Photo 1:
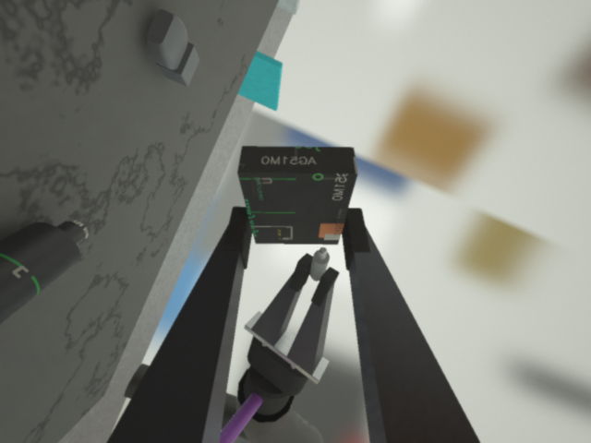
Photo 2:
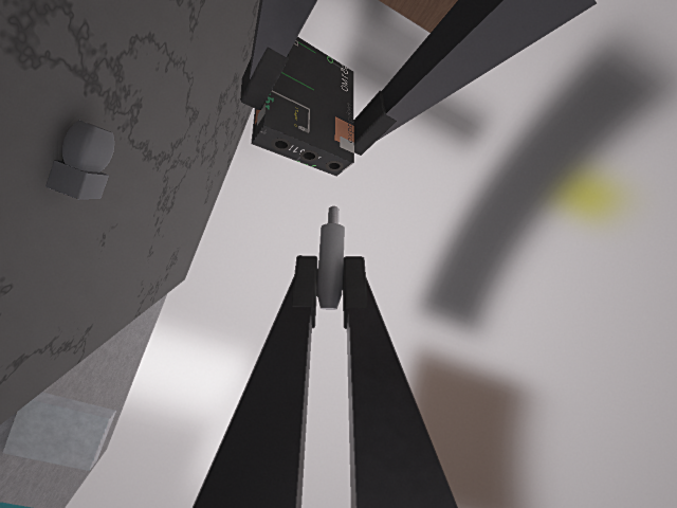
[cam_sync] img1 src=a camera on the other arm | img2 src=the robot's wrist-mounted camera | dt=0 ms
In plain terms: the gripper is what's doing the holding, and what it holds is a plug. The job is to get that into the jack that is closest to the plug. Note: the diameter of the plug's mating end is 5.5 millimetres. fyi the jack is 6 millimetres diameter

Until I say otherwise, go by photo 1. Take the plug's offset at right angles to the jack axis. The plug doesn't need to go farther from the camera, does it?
No, it doesn't.
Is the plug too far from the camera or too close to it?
Too far from the camera, by 1.1 mm.
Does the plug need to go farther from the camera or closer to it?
Closer to the camera, by 1.1 mm.
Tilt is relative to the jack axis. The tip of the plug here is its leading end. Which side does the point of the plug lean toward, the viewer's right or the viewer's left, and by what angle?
The viewer's right, 2°
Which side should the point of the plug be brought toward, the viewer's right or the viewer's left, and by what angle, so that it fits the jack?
The viewer's left, 2°
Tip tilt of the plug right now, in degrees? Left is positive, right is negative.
-2°
